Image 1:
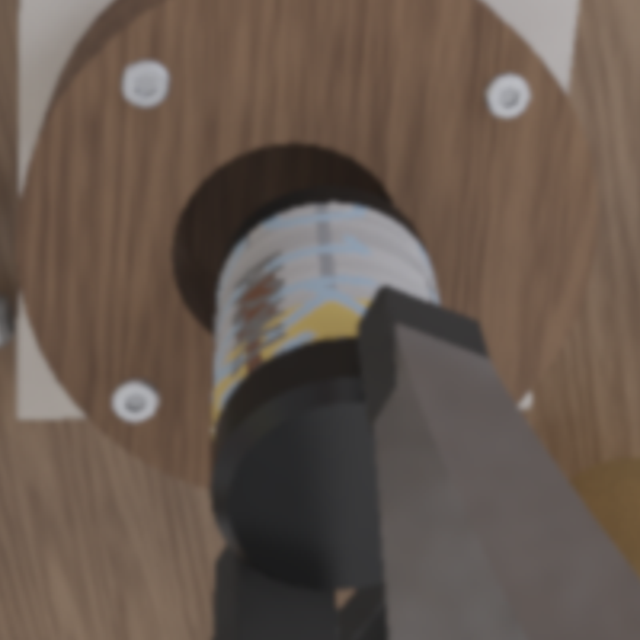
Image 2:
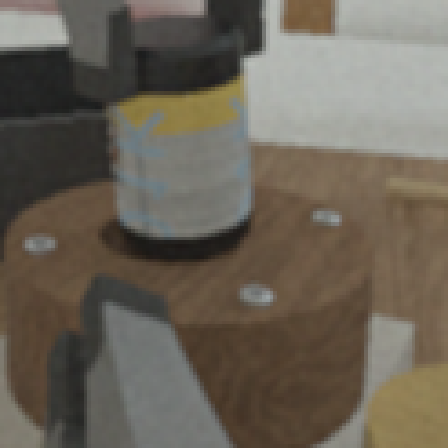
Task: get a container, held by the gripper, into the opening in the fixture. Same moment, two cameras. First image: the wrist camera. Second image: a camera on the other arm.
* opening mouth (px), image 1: [289, 252]
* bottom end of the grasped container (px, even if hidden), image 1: [324, 271]
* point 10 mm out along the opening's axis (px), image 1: [295, 279]
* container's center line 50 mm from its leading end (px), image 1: [346, 497]
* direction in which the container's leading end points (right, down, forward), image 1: [-0.14, -0.40, 0.91]
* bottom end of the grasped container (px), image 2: [187, 233]
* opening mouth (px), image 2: [171, 234]
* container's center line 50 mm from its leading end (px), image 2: [171, 32]
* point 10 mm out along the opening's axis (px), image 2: [172, 195]
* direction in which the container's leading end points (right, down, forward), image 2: [0.07, 0.95, 0.31]
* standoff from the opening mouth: 2 mm
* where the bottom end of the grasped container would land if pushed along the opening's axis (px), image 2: [186, 241]
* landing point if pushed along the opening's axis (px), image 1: [323, 266]
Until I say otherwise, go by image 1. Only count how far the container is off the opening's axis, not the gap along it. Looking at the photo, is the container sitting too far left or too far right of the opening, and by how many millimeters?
Too far right, 4 mm
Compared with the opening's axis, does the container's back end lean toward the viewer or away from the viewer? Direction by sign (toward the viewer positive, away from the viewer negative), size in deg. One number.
-7
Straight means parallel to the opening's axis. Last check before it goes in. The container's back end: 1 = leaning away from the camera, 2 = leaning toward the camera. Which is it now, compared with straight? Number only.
1
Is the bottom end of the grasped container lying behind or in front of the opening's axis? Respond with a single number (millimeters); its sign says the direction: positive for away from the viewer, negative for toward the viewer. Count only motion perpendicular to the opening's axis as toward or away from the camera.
4
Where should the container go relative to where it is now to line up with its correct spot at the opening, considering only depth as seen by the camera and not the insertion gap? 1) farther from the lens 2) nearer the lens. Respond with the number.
2
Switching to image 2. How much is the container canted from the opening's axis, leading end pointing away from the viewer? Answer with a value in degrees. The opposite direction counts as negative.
6
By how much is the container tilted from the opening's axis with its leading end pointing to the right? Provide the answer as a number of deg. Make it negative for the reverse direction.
6
